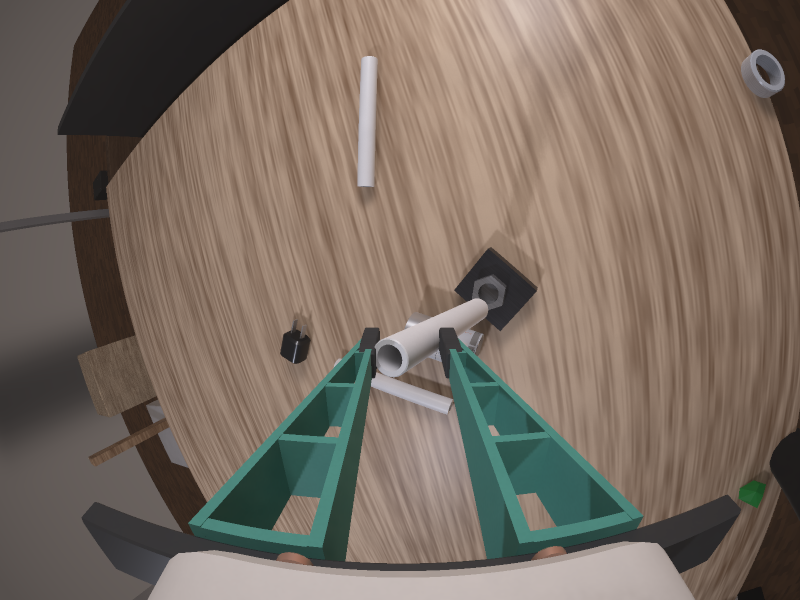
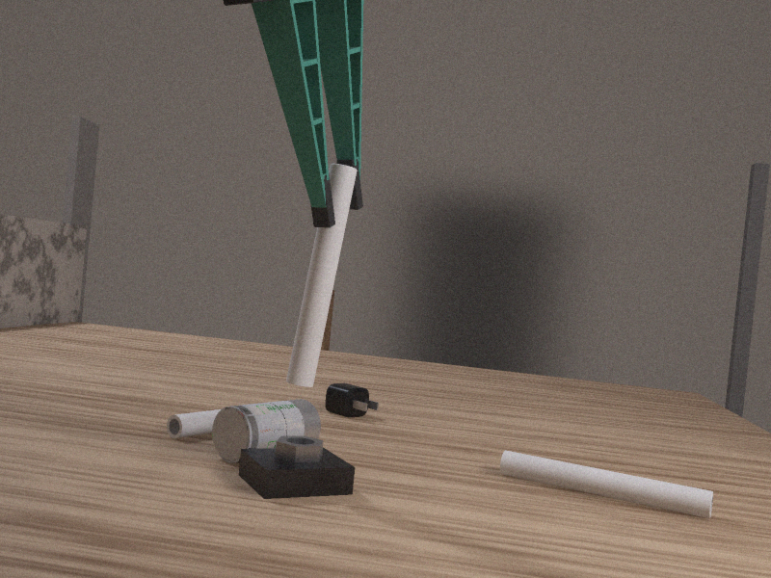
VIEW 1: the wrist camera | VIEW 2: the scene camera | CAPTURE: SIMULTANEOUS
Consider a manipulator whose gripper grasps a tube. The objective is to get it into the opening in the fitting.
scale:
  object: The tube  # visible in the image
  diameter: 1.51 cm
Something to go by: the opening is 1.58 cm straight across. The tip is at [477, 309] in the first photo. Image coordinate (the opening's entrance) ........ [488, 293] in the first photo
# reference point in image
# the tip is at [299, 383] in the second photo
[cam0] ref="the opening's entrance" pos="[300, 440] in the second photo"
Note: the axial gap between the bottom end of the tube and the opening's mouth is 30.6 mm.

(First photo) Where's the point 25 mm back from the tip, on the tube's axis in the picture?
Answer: [466, 315]

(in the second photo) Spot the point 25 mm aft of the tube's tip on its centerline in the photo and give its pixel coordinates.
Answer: [308, 339]

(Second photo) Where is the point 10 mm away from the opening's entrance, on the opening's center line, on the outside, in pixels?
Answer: [302, 422]

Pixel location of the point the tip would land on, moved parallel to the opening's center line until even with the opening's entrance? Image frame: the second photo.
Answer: [294, 438]

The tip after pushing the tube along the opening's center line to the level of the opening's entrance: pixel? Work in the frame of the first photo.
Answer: [485, 299]

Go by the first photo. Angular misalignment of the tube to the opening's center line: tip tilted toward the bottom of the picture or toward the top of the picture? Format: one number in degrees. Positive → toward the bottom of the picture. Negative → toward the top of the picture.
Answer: +5

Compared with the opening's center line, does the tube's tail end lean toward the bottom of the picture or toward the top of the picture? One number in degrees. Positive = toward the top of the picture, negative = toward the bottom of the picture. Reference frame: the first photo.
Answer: +5

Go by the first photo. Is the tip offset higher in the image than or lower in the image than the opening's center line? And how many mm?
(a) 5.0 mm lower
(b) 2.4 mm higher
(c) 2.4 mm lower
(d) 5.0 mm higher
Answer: a

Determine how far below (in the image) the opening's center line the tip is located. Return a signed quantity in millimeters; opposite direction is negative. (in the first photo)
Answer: +5.0
